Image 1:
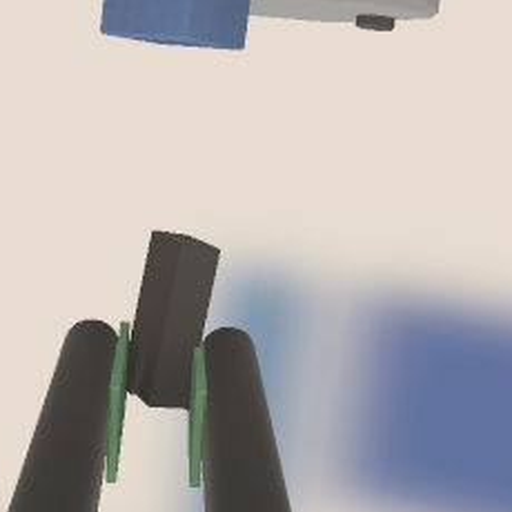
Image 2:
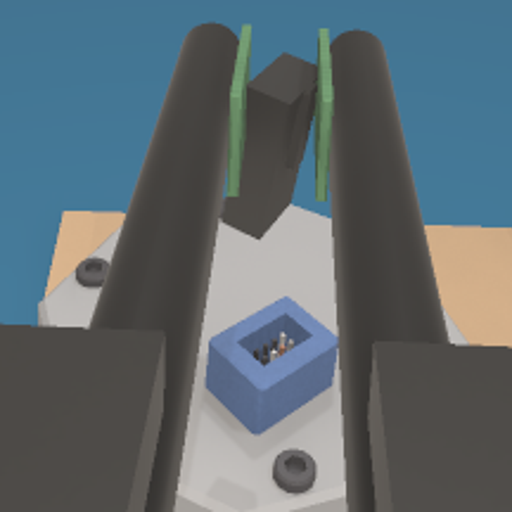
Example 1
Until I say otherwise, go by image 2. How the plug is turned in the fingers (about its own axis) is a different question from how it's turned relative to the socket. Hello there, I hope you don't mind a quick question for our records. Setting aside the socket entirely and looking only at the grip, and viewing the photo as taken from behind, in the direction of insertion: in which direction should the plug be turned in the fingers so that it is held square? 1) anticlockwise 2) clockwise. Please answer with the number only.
1

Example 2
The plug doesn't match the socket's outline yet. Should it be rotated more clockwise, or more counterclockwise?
It should be rotated more clockwise.

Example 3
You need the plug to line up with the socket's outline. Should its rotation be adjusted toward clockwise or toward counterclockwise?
It should be adjusted toward clockwise.

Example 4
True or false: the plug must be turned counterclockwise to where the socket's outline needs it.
False

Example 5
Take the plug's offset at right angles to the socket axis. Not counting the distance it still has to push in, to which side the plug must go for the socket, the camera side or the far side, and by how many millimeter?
To the far side, 5.9 mm.

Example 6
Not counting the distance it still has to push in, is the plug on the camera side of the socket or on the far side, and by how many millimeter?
On the camera side, 5.9 mm.

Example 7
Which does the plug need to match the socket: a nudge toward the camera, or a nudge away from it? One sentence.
It needs a nudge away from the camera.

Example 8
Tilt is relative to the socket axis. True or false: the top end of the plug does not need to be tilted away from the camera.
False

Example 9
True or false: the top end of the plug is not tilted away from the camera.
True

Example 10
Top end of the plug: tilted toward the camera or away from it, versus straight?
Toward

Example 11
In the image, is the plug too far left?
Yes

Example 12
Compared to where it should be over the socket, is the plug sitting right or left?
left

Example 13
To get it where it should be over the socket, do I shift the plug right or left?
right

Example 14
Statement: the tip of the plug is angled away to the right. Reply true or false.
false

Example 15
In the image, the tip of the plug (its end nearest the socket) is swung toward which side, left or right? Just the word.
left
